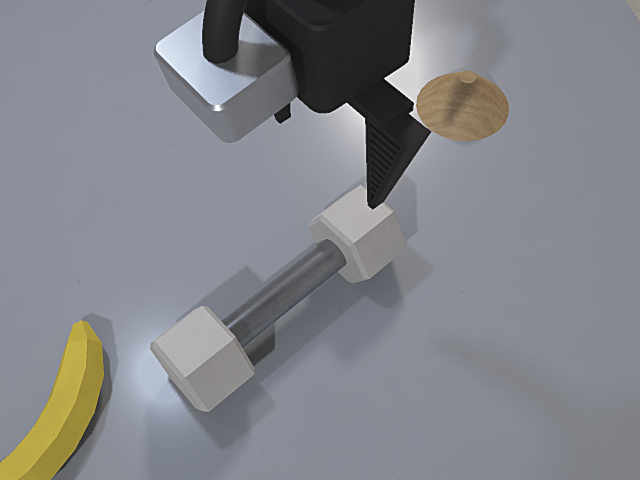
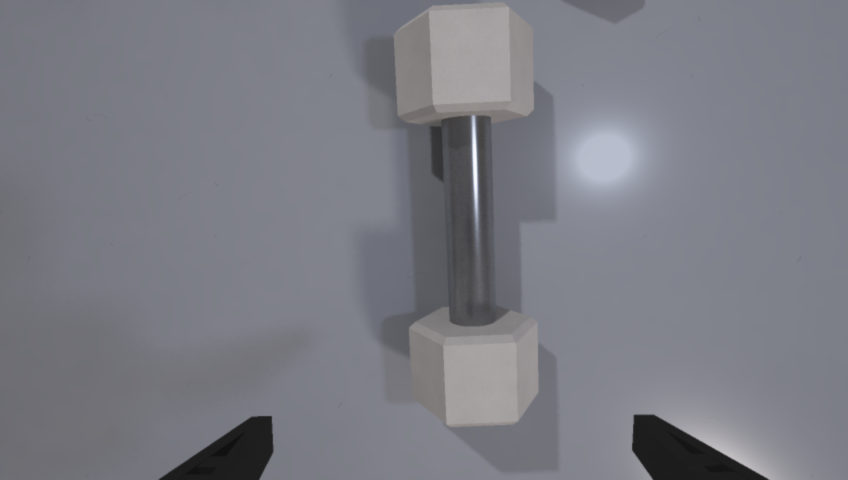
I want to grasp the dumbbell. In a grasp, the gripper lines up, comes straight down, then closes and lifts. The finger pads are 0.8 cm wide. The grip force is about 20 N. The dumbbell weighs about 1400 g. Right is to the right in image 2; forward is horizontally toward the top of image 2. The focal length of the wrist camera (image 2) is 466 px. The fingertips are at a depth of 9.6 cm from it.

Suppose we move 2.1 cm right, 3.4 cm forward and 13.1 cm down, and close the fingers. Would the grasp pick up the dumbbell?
No

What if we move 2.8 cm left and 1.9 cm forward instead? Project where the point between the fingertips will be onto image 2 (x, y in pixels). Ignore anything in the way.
(314, 341)
